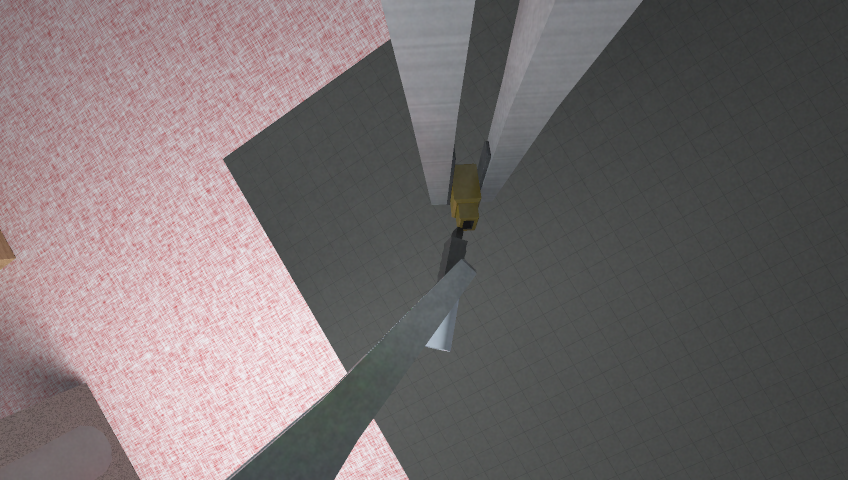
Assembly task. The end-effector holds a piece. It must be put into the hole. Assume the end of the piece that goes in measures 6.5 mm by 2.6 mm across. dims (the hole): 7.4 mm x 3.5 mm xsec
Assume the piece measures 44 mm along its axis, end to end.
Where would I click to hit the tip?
(457, 229)
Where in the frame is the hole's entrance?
(467, 225)
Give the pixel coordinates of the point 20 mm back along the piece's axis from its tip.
(448, 278)
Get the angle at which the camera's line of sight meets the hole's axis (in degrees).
65
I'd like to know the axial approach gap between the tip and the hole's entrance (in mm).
1
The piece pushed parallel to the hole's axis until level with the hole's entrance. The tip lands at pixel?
(457, 228)
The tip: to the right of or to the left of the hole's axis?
Left
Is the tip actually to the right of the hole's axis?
No
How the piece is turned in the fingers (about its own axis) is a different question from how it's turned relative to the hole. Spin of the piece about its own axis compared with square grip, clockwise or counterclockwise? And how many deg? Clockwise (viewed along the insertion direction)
Unclear from this view: probably between 24° clockwise and 4° counterclockwise. A closer look or another angle would help.
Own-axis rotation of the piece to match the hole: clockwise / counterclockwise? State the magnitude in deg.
Unclear from this view: probably between 9° clockwise and 20° counterclockwise. A closer look or another angle would help.
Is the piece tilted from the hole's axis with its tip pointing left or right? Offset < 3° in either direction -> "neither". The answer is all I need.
Right
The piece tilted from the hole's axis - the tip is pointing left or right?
Right
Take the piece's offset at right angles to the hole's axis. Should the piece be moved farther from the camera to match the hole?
No
